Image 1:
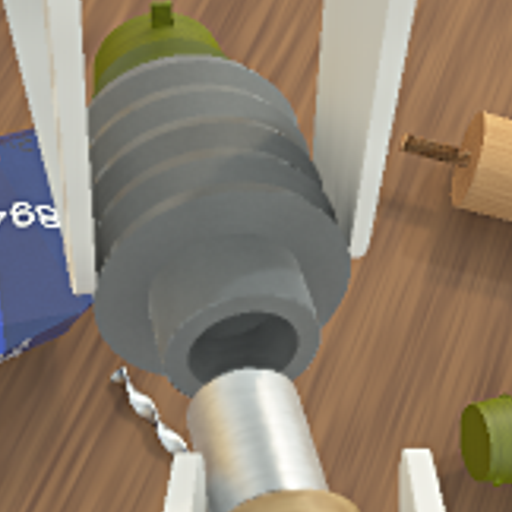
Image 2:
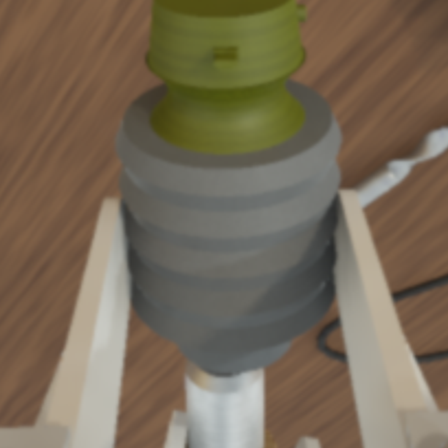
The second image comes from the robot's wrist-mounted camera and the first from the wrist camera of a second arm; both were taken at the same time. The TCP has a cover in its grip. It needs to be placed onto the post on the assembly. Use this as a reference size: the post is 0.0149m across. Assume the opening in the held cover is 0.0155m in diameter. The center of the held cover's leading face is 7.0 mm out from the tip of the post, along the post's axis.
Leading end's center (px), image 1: (243, 351)
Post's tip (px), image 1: (239, 397)
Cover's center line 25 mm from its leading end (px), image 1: (206, 228)
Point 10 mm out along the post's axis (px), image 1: (224, 343)
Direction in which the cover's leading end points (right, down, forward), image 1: [0.26, 0.71, -0.66]
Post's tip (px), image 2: (224, 357)
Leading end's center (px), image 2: (234, 331)
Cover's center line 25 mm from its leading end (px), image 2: (230, 217)
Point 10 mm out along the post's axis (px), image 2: (223, 314)
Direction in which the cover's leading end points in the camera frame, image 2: [0.02, 0.90, 0.43]
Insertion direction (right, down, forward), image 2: [0.01, 0.92, 0.40]
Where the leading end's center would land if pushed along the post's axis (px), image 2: (234, 361)
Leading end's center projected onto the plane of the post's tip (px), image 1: (254, 389)
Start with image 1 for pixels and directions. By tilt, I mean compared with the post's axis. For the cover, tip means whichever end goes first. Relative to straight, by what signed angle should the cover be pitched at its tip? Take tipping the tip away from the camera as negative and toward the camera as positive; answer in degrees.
+2°
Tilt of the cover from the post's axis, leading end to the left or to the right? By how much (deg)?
1° right
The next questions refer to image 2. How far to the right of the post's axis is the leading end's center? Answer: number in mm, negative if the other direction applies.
2.0
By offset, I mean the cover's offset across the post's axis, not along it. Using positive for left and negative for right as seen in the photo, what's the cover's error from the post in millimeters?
-2.0 mm
